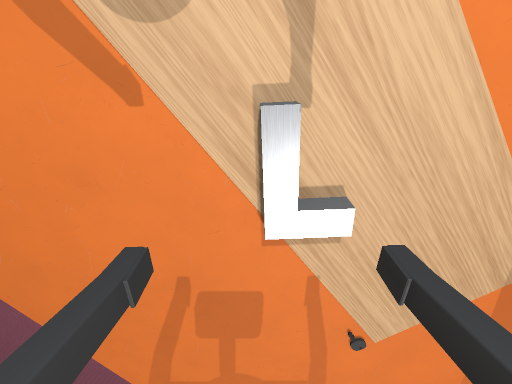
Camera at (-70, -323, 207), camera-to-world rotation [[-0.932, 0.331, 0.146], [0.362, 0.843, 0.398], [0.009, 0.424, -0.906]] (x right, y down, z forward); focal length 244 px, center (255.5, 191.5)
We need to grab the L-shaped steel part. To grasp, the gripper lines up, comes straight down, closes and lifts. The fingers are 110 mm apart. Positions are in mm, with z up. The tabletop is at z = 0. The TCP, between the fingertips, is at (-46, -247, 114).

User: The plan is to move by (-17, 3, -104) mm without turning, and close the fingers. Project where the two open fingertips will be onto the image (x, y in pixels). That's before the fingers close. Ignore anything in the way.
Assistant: (216, 174) and (343, 174)

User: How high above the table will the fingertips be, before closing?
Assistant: 9 mm

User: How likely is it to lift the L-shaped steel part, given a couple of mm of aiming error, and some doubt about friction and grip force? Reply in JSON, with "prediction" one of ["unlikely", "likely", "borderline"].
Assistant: {"prediction": "likely"}

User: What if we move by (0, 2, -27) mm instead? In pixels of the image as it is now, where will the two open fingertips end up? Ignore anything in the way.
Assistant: (170, 231) and (358, 230)

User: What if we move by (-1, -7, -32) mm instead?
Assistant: (168, 212) and (353, 211)
